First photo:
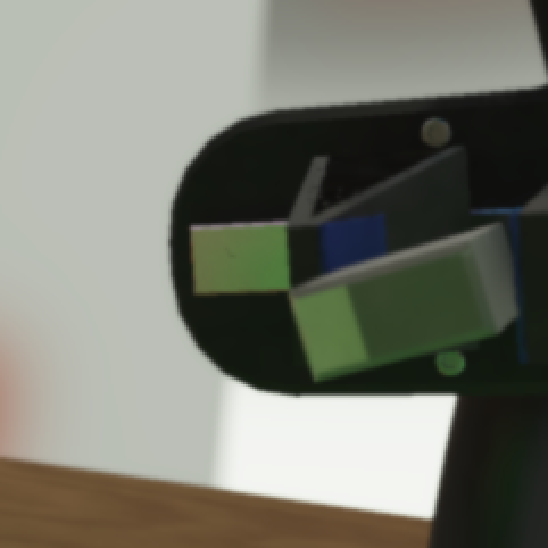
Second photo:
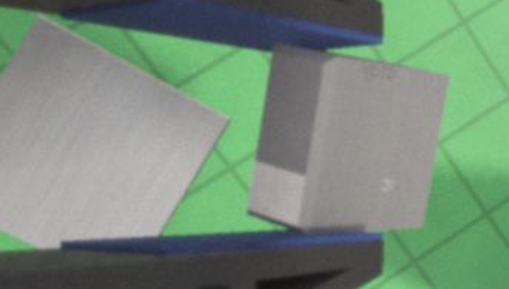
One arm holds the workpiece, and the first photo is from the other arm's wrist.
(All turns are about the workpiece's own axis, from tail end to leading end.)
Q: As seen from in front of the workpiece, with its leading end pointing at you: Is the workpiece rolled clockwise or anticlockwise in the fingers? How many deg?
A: anticlockwise, 13.2°
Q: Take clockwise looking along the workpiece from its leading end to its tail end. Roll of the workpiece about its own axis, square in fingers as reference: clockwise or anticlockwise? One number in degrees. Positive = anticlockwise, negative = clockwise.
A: +13.2
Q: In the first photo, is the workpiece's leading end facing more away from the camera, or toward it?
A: toward
